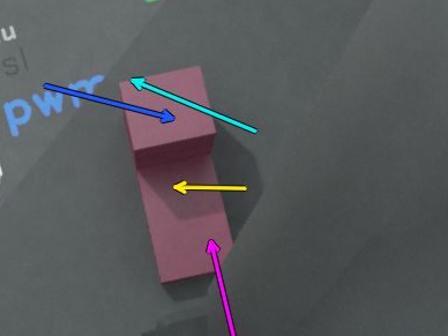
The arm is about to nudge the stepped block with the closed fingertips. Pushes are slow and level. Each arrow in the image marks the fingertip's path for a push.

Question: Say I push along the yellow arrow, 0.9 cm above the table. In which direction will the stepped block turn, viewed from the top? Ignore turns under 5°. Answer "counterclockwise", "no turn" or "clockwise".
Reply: clockwise
